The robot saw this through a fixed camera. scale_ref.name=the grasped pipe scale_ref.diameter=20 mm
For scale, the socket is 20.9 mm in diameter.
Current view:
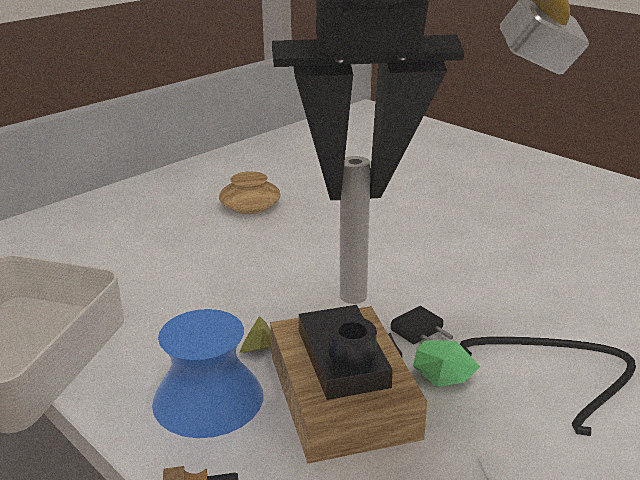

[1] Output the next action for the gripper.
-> It's lined up and straight, so push it straight in.
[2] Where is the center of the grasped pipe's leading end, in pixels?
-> [353, 296]
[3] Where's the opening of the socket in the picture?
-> [352, 329]
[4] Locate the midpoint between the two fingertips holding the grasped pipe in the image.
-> [354, 197]
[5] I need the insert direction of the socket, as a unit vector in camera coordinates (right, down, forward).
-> [0.01, 0.88, 0.48]
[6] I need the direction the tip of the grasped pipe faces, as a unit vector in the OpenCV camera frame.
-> [0.01, 0.87, 0.49]
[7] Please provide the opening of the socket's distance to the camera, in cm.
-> 54.3 cm
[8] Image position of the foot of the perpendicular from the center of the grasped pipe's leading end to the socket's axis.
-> [353, 296]
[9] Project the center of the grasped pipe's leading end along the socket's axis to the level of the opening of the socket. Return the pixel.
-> [352, 329]
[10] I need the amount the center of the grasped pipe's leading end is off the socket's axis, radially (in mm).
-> 0.0 mm
